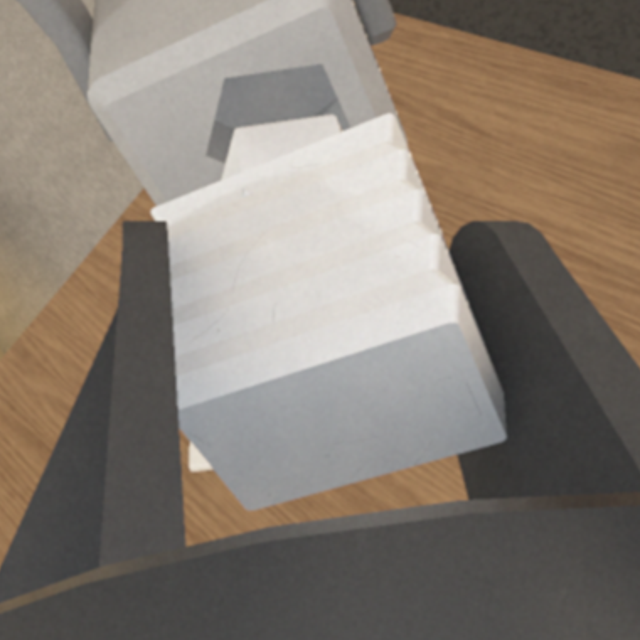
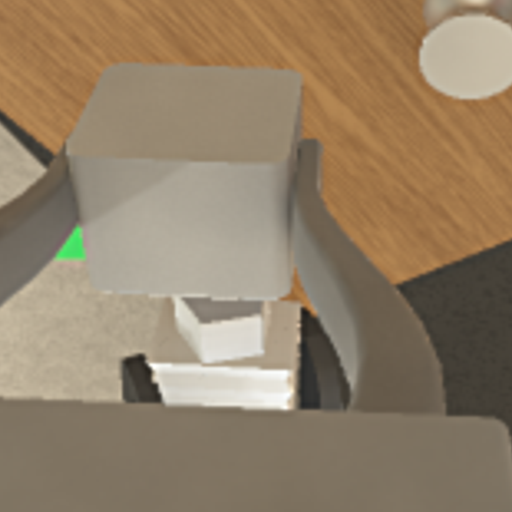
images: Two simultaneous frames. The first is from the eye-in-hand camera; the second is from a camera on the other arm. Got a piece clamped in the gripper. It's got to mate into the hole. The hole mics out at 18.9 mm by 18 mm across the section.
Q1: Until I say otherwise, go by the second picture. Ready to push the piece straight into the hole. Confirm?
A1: Yes. It's lined up and straight, so slide it straight in.
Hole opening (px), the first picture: x=277, y=125
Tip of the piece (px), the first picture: x=287, y=172
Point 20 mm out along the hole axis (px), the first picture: x=299, y=231
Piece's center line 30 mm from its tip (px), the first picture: x=329, y=371
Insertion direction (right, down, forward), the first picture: [0.00, -0.66, 0.75]
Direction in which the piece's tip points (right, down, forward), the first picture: [0.00, -0.66, 0.75]
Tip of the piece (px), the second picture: x=224, y=293
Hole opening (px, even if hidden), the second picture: x=220, y=250
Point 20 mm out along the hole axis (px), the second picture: x=226, y=333
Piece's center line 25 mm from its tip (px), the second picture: x=230, y=389
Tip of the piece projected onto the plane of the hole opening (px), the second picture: x=221, y=251
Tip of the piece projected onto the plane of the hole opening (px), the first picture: x=277, y=124
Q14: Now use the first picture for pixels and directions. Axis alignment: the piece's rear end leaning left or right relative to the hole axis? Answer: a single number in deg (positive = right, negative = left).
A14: 0
